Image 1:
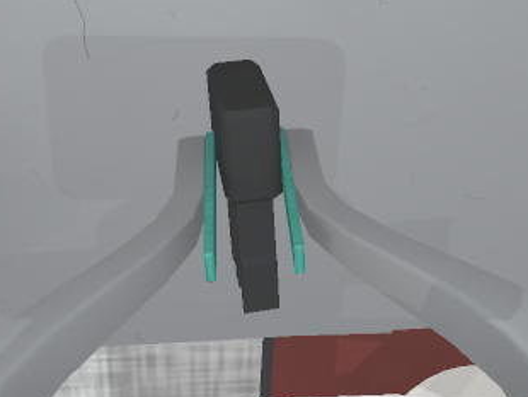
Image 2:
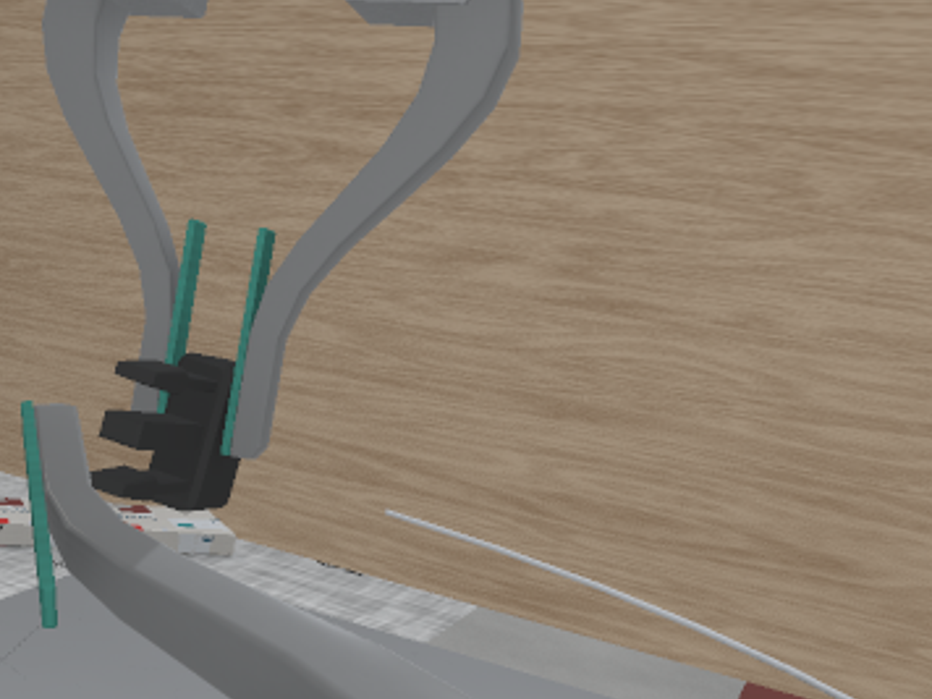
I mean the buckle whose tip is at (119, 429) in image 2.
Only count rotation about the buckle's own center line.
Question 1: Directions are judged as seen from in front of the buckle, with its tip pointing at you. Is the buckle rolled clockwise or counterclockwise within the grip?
clockwise
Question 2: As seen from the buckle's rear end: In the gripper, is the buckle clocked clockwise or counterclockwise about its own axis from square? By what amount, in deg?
counterclockwise, 6 degrees
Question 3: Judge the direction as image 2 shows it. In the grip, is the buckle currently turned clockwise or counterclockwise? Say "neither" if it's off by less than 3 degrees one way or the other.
clockwise
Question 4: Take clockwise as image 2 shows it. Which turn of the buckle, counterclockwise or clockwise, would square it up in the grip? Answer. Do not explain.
counterclockwise
